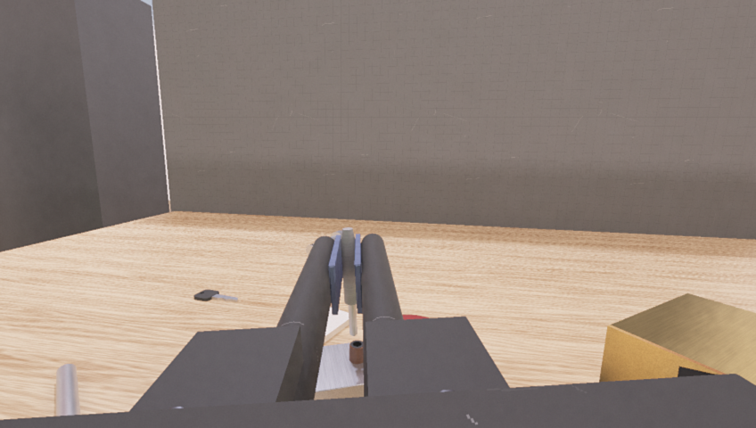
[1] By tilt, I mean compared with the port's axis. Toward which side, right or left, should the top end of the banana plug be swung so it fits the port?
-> right

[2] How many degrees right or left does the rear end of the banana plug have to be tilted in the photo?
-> 3.5° right.

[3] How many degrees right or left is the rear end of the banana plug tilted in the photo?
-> 3.5° left.

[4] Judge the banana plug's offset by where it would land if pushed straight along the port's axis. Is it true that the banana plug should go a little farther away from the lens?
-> Yes

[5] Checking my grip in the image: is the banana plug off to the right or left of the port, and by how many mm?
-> Left, 1.8 mm

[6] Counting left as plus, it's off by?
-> 1.8 mm
